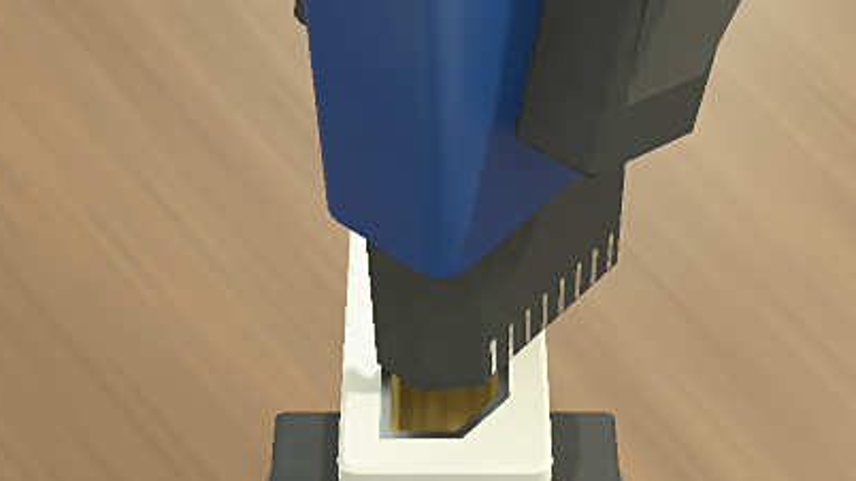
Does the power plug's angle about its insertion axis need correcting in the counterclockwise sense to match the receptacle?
Yes.

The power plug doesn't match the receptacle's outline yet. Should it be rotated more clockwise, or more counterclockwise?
It should be rotated more counterclockwise.

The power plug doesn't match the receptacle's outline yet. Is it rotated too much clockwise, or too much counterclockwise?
It's rotated too much clockwise.

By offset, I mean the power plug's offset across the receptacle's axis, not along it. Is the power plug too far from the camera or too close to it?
Too far from the camera, by 1.0 mm.

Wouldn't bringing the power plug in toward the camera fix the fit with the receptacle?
Yes

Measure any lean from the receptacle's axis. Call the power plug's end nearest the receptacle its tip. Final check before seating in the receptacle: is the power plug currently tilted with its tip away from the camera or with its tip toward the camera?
It is tilted with its tip 4° away from the camera.

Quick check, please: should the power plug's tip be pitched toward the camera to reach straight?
Yes

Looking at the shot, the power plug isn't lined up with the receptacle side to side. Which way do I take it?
Left
